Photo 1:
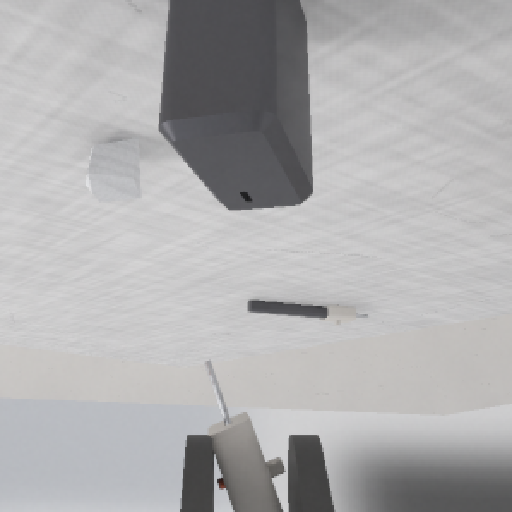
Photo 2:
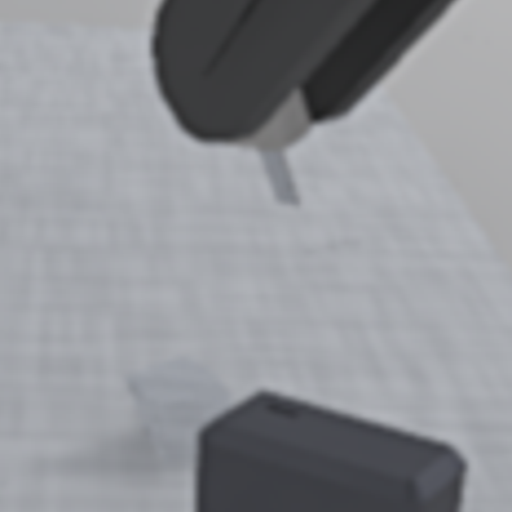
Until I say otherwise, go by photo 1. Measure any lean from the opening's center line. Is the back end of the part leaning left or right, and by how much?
Right, 22.1°
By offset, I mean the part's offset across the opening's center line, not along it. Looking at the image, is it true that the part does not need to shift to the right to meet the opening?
No
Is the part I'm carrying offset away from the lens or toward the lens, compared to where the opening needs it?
It's offset away from the lens.
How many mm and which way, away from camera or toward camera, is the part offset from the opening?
7 mm away from the camera.
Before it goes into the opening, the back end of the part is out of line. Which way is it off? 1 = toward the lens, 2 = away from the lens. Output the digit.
2
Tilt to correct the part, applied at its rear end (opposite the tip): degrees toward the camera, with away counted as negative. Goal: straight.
9.1°
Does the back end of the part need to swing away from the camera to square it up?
No
